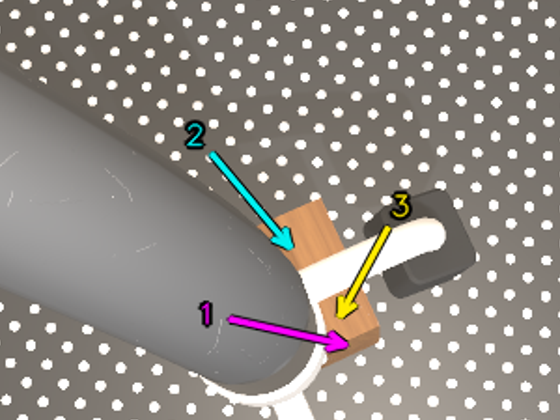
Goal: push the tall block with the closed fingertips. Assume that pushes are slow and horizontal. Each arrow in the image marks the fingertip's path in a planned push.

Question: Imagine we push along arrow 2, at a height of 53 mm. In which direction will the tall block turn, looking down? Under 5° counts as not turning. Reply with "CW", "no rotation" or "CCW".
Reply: no rotation
